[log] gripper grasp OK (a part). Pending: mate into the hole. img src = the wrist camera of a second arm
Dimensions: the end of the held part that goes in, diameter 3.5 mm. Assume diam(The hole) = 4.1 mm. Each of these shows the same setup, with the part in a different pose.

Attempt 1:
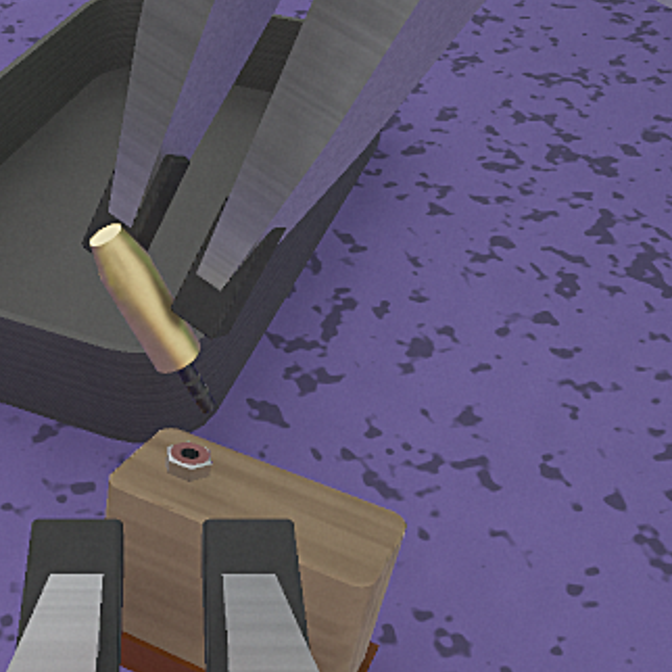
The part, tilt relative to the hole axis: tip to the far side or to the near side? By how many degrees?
10 degrees to the far side
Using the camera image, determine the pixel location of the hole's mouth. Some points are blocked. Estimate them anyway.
(189, 453)

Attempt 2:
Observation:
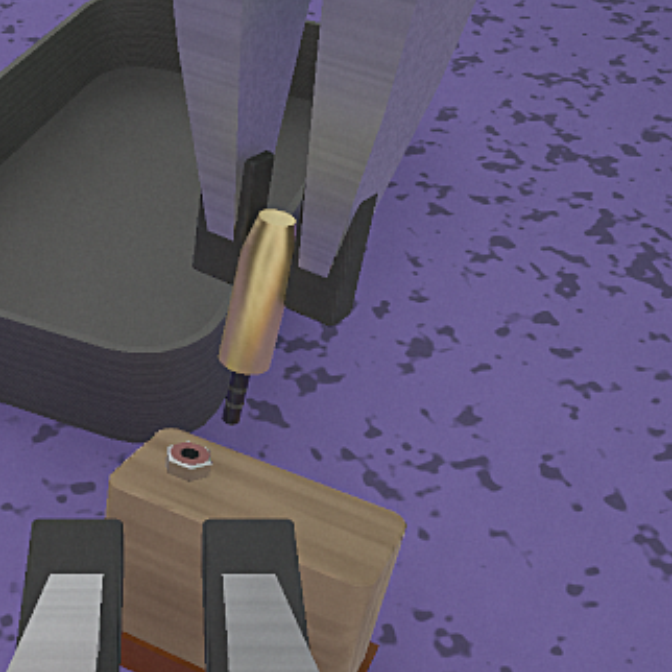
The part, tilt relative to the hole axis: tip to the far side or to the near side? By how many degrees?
3 degrees to the far side
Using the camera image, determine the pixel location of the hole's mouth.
(189, 453)

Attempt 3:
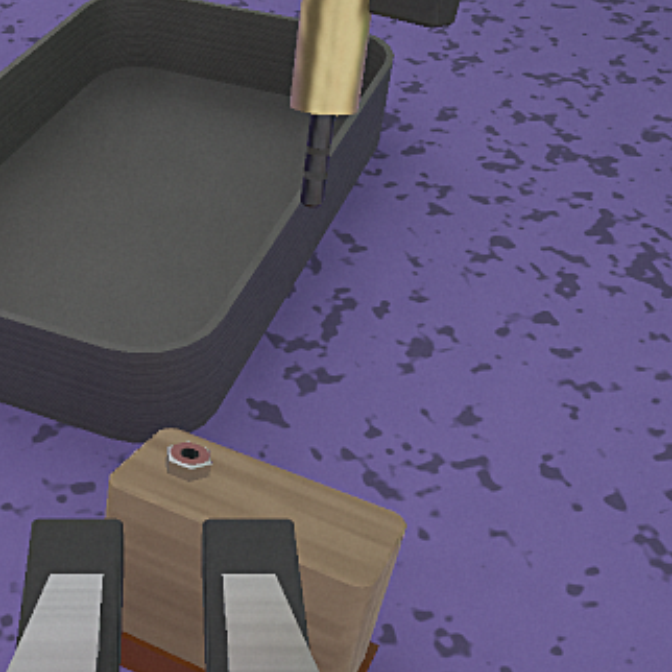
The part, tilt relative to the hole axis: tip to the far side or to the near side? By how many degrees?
3 degrees to the near side
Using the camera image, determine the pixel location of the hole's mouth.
(189, 453)

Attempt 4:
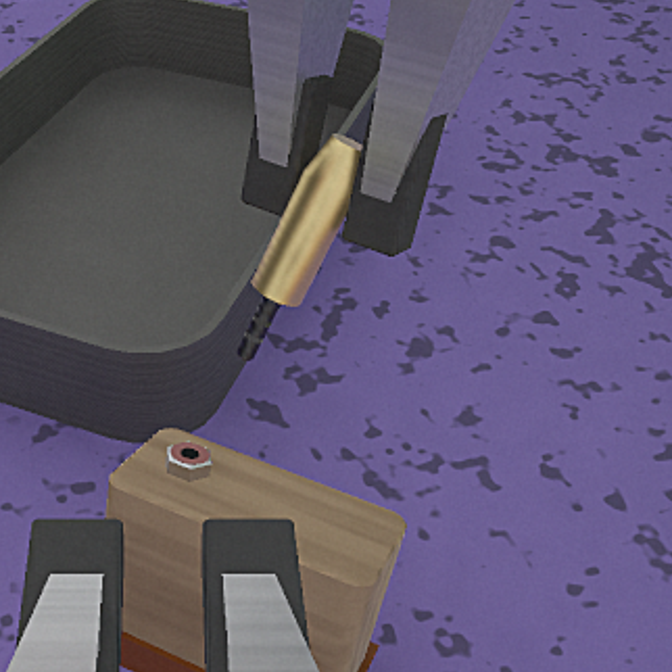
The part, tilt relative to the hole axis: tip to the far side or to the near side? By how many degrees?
3 degrees to the near side
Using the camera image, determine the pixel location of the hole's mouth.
(189, 453)

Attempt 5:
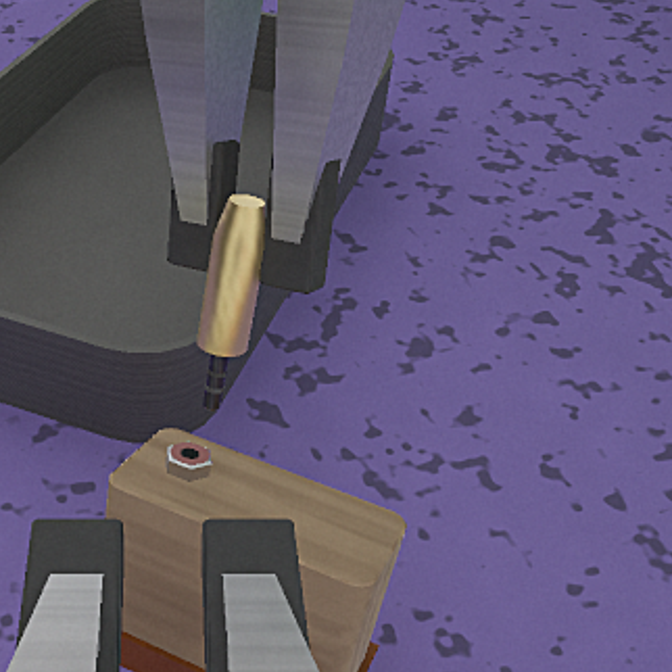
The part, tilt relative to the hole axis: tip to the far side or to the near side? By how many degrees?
0 degrees
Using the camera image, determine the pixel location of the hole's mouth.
(189, 453)

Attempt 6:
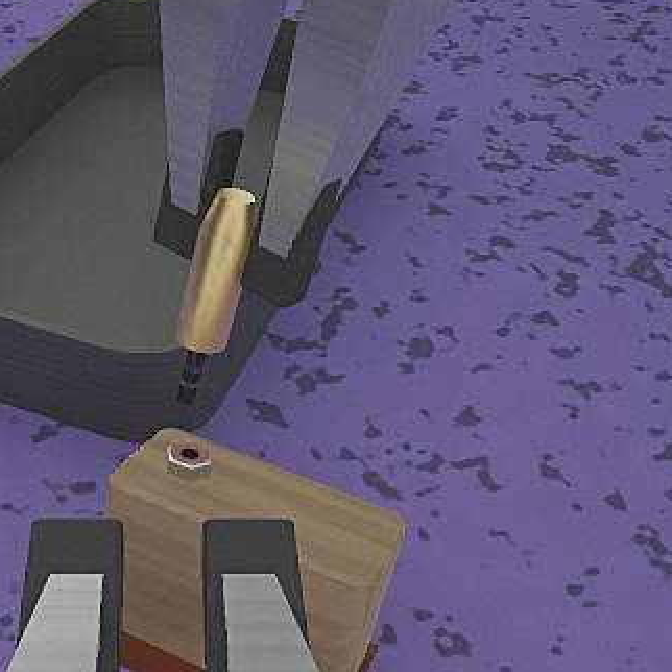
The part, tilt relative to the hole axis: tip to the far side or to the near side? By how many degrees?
2 degrees to the far side
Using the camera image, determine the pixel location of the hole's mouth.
(189, 453)
